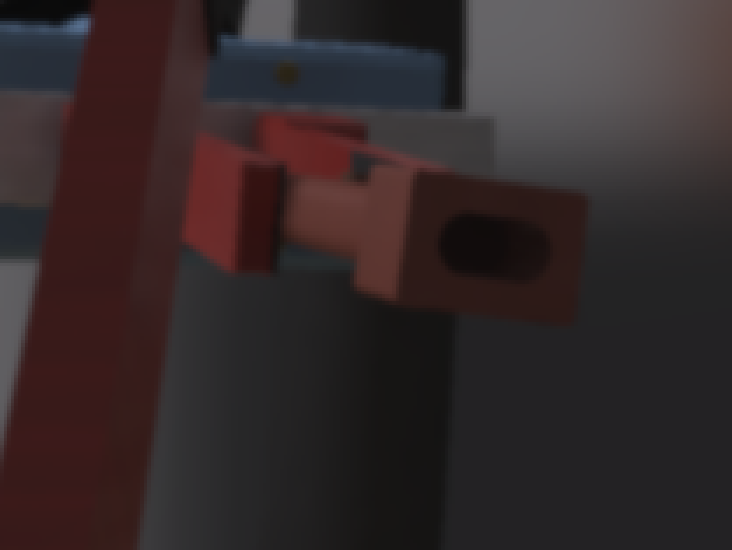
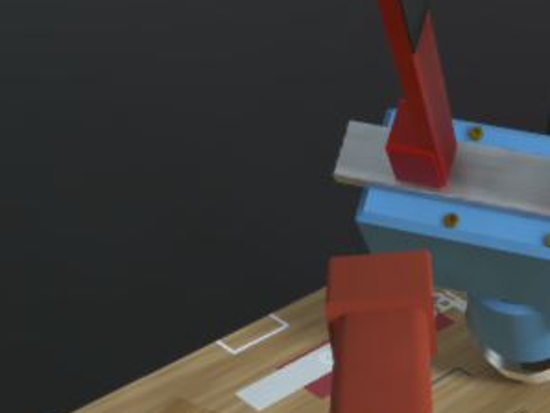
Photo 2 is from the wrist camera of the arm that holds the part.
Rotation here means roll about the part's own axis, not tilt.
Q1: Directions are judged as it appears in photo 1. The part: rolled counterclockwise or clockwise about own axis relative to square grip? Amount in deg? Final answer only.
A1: clockwise, 5.5°
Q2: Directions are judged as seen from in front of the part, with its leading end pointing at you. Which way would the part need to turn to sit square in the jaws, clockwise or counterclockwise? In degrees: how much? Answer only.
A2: counterclockwise, 5.5°
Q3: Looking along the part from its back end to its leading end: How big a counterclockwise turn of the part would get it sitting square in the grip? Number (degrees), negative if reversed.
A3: -5.5
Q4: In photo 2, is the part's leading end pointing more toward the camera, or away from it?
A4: away
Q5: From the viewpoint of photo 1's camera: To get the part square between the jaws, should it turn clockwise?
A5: no
